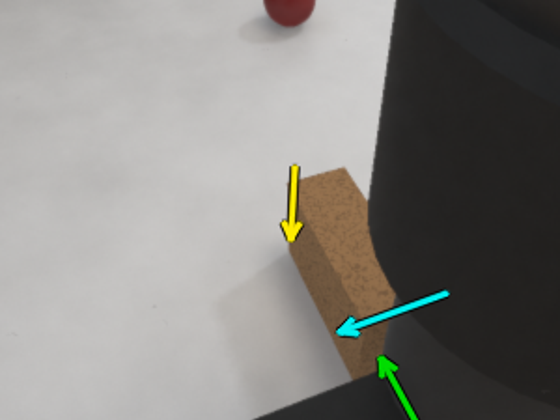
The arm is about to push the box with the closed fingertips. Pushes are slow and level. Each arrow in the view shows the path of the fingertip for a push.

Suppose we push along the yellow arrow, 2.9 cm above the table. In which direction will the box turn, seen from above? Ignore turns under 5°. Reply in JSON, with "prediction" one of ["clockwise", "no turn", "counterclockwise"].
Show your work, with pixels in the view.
The push goes from (294, 167) to (291, 238).
In the view, it goes mostly down.
The center of mass is at (349, 272). Projected to the push's height, it's at (350, 264).
The push's line passes left of the center of mass.
Pushing down, left of the center of mass, turns it counterclockwise.
Answer: {"prediction": "counterclockwise"}
